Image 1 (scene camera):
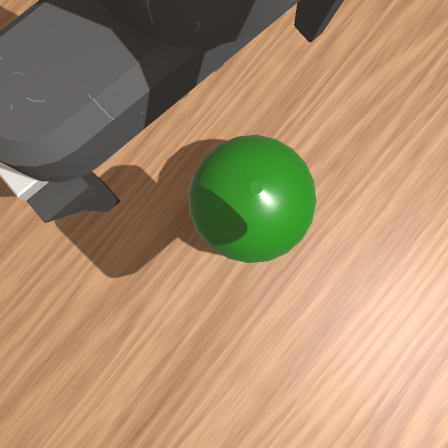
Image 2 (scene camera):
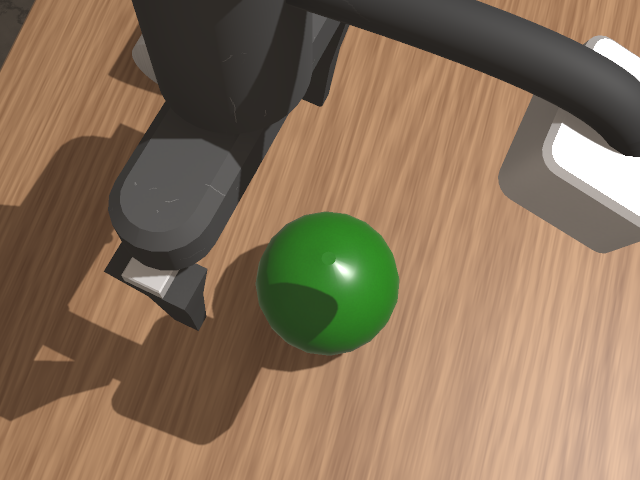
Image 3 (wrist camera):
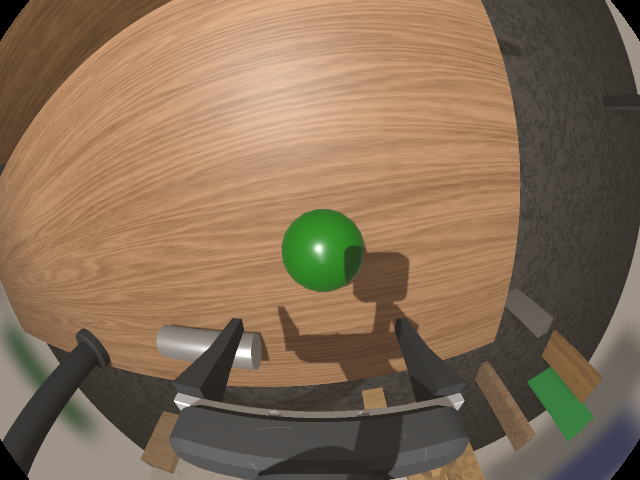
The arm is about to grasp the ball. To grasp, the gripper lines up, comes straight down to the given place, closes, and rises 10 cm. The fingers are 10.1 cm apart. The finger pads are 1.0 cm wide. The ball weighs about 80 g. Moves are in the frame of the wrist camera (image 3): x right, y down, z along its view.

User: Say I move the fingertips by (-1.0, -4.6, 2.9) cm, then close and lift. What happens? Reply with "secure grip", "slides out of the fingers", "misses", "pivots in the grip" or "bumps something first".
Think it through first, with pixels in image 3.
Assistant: Open fingertips: (240, 252) and (373, 252)
Their height above the table: 3.8 cm
Way in: clear.
The fingers overlap it by 2.5 cm from their tips.
Width at the pads: 6.0 cm
Once gripped, the pads press on it about 10° from head-on.
Weight: about 80 g
Center of mass: (323, 250), 0.1 cm horizontally from the middle of where it's gripped
The pads can hold that.
Answer: secure grip
